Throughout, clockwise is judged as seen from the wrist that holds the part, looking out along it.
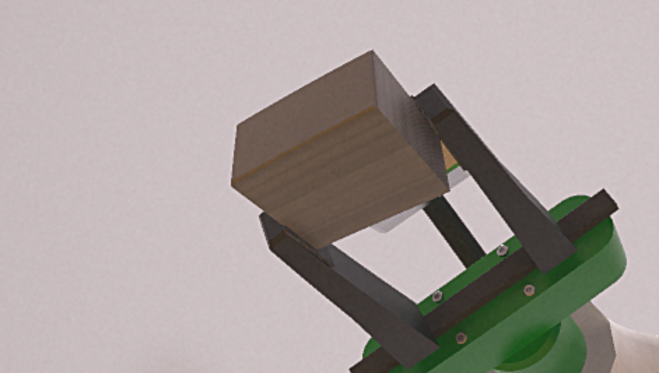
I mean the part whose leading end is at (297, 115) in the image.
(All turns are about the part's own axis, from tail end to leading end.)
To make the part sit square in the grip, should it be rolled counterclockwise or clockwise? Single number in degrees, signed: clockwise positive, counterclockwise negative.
17

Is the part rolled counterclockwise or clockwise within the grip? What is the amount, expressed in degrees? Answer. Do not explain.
Counterclockwise, 17°
